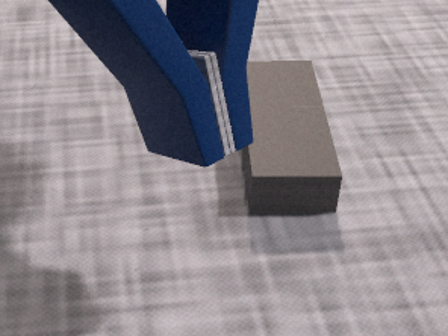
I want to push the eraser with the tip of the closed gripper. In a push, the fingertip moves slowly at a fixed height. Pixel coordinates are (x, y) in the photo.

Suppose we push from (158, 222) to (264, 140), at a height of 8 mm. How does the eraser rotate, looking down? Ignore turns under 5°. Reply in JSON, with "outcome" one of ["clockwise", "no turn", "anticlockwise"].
{"outcome": "anticlockwise"}
